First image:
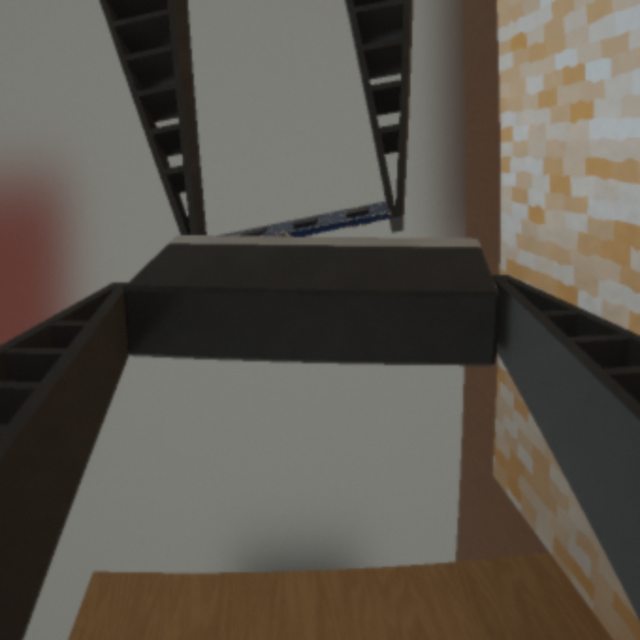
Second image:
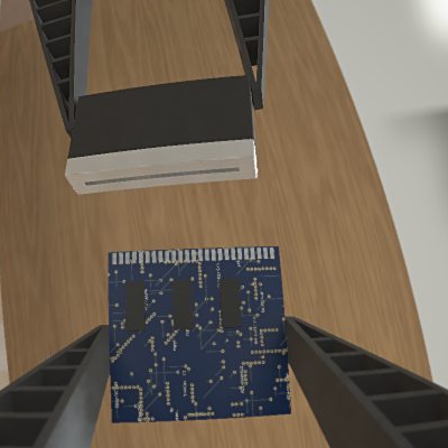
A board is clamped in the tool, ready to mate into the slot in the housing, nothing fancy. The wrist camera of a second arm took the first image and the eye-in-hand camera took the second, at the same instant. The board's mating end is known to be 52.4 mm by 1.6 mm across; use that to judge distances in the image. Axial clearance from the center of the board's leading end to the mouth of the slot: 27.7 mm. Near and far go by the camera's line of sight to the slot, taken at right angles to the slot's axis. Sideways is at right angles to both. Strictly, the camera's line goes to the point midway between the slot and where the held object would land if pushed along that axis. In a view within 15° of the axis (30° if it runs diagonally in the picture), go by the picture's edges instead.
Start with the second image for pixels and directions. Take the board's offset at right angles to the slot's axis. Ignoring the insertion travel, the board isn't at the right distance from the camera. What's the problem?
It's too close to the camera.
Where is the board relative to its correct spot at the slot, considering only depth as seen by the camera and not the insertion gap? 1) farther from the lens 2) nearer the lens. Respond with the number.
2
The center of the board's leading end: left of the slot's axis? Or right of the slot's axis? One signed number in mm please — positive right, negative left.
11.6
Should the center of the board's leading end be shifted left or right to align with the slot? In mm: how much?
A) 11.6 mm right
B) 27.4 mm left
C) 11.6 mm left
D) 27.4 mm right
C
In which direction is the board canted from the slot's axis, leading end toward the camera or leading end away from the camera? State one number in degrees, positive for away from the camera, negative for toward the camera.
-8
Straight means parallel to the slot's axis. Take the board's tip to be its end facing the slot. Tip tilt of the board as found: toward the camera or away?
As found, the tip is tilted 8° toward the camera.
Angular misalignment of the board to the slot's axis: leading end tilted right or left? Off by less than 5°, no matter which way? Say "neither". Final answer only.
neither
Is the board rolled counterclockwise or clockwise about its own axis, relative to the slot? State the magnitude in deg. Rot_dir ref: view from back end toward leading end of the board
clockwise, 12°
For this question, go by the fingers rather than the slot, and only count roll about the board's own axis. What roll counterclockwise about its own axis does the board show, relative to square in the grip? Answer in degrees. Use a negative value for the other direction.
-1
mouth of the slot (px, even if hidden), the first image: [324, 267]
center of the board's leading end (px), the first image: [285, 236]
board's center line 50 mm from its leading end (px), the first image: [299, 221]
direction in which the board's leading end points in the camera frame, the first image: [-0.09, 0.08, -0.99]
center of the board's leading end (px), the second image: [193, 249]
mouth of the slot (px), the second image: [159, 175]
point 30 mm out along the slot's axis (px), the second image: [155, 257]
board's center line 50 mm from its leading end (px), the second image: [202, 415]
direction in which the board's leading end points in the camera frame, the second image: [-0.05, -0.98, 0.19]
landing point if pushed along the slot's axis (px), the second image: [195, 173]
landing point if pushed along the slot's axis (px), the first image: [268, 268]
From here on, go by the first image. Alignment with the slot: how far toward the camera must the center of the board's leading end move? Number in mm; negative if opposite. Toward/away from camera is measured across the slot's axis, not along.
4.8
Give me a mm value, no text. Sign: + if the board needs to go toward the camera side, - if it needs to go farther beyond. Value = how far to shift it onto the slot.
4.8
